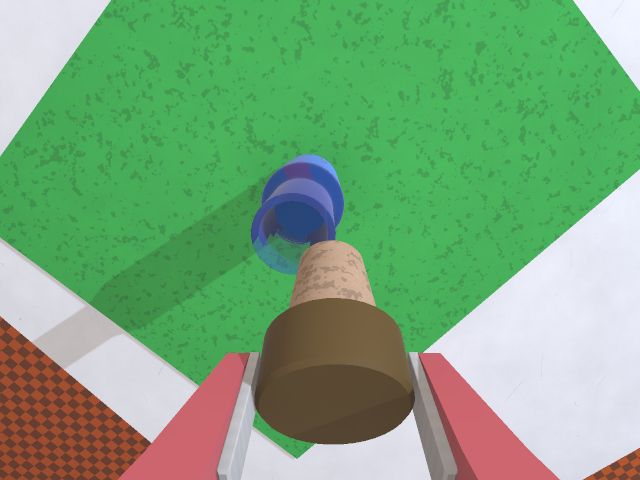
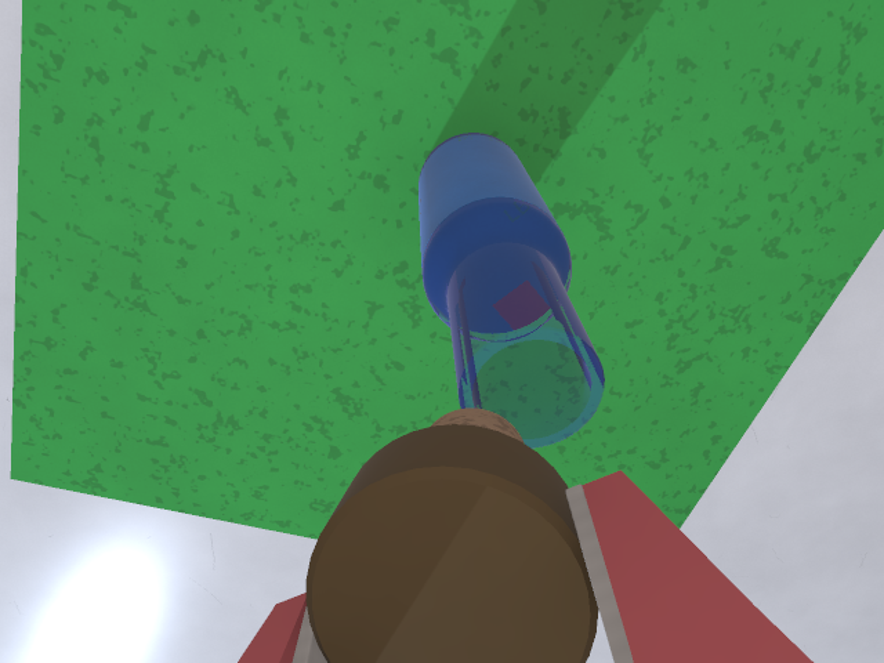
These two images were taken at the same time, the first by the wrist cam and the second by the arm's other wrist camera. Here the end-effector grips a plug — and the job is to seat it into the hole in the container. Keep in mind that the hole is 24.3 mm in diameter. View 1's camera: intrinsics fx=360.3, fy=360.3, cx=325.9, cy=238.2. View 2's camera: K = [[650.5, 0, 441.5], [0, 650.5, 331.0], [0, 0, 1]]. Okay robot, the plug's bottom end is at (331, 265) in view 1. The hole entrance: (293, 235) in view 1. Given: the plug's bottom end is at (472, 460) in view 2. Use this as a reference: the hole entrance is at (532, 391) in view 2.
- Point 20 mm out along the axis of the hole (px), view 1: (287, 253)
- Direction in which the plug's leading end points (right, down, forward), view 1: [0.00, -0.59, 0.80]
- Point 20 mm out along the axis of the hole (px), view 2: (550, 456)
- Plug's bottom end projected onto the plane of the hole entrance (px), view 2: (464, 399)
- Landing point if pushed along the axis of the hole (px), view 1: (330, 247)
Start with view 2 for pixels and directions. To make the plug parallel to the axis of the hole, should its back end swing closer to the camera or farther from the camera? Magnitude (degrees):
Farther, 20.1 deg
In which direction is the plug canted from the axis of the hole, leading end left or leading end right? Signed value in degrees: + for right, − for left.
+4.5
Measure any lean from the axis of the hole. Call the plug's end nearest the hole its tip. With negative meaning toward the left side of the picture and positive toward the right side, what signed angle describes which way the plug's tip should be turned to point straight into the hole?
-4.5°
